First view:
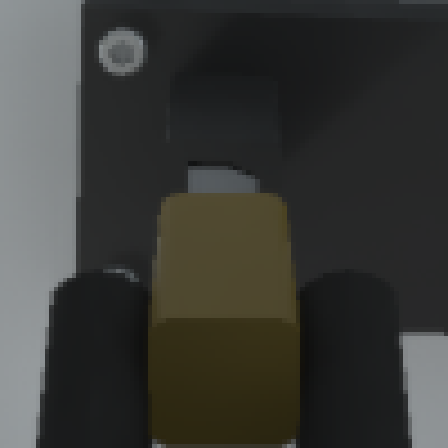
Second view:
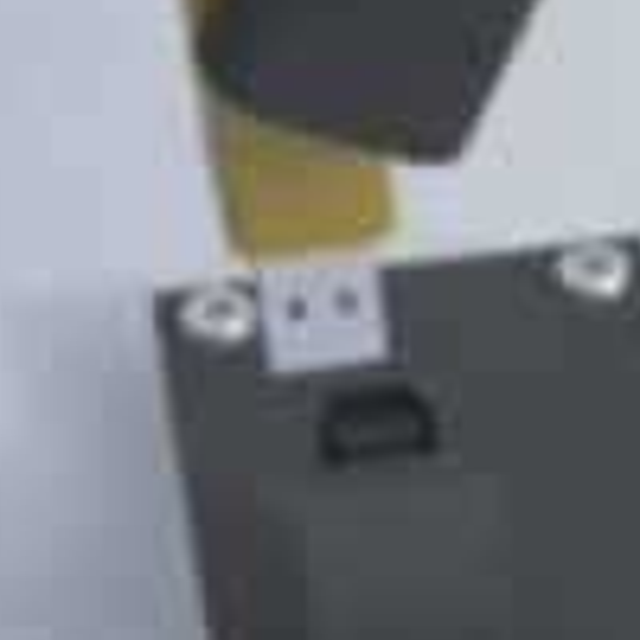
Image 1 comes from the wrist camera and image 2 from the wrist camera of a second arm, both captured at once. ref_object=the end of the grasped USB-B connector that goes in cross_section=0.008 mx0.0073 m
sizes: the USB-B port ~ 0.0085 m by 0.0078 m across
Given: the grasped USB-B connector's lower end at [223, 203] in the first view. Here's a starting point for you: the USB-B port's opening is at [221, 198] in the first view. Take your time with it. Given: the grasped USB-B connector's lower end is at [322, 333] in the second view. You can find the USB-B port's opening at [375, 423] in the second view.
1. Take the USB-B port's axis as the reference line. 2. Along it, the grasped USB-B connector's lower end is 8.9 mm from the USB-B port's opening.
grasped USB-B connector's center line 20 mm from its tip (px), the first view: [223, 279]
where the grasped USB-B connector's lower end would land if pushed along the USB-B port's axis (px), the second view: [335, 427]
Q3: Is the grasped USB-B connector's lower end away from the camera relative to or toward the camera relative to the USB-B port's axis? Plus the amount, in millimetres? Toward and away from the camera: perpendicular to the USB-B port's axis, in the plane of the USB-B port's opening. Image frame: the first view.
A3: 3 mm toward
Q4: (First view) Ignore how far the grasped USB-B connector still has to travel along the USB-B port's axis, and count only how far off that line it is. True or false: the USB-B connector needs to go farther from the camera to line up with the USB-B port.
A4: True
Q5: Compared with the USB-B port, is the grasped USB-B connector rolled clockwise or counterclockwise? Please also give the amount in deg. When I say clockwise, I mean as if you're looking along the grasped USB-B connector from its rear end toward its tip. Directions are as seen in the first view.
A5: 2.5° counterclockwise
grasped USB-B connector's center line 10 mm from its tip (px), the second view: [305, 221]
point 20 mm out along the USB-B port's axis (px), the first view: [221, 270]
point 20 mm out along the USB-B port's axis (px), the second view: [346, 205]
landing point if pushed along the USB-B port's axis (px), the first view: [223, 174]
